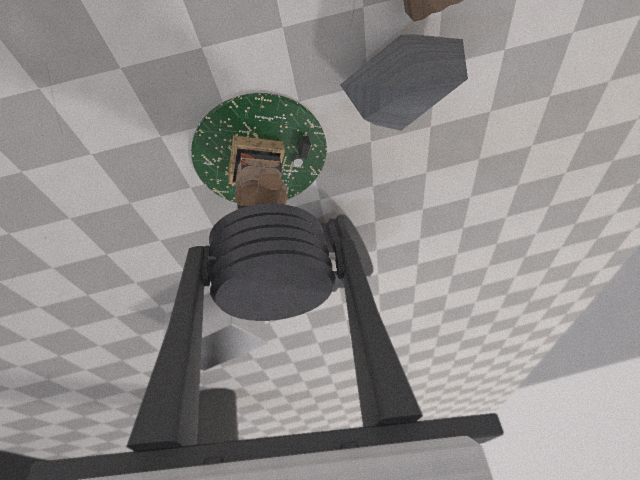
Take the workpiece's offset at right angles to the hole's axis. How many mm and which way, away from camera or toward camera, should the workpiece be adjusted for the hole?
2.1 mm away from the camera.
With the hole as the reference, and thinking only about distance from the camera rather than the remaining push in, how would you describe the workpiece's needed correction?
Further from the camera
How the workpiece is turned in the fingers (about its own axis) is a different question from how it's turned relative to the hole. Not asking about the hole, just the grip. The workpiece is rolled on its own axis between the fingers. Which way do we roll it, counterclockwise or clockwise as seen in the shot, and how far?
Counterclockwise, 12°
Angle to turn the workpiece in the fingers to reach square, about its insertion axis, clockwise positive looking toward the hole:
-12°
